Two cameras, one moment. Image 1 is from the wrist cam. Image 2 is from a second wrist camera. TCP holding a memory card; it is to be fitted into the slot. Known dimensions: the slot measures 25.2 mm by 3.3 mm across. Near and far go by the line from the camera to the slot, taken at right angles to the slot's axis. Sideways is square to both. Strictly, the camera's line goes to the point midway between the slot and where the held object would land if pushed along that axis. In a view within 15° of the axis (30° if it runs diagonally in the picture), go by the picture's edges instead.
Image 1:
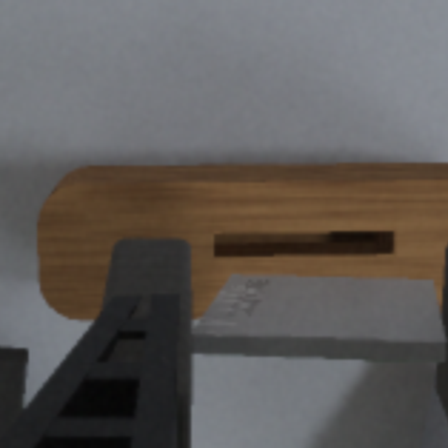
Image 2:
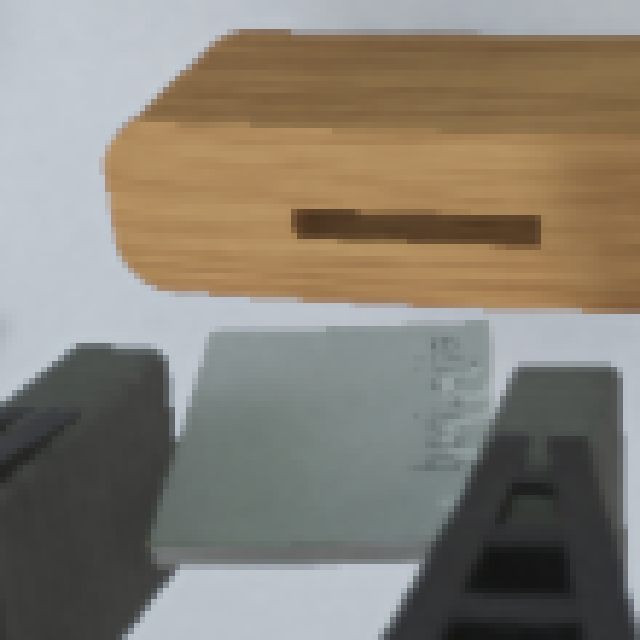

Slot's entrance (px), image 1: (304, 244)

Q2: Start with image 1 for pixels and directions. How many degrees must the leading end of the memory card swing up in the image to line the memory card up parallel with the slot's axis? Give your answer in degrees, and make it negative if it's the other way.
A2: 0

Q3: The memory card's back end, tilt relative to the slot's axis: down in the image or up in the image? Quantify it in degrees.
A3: 0°
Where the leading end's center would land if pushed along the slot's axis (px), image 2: (414, 216)
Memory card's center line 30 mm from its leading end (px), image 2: (325, 539)
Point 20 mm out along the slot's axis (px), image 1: (326, 267)

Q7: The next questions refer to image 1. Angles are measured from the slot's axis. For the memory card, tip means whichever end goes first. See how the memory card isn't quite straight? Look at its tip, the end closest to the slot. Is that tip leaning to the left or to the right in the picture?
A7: Right

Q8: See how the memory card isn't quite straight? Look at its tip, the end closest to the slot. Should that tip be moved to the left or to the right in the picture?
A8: Left

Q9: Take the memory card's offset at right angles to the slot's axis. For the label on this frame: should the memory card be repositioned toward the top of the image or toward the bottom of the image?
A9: Top

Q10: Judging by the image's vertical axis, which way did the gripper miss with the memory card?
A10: Down
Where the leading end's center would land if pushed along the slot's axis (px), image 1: (303, 253)
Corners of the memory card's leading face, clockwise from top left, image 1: (232, 274), (432, 279), (432, 296), (232, 291)
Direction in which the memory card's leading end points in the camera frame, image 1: [0.15, -0.14, 0.98]
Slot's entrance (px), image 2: (414, 229)
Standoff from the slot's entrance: 24.6 mm
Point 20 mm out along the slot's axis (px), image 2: (364, 324)
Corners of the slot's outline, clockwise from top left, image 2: (291, 208), (539, 217), (541, 247), (295, 238)
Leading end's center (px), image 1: (331, 285)
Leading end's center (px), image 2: (349, 336)

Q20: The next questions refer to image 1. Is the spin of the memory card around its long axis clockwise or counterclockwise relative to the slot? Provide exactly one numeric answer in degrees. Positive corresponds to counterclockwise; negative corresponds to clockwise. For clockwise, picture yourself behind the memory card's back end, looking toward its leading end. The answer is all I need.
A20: 0
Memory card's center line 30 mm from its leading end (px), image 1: (317, 343)

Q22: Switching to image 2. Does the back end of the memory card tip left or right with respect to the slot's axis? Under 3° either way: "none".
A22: Right

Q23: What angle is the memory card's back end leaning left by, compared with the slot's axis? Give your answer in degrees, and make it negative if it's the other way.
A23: -10
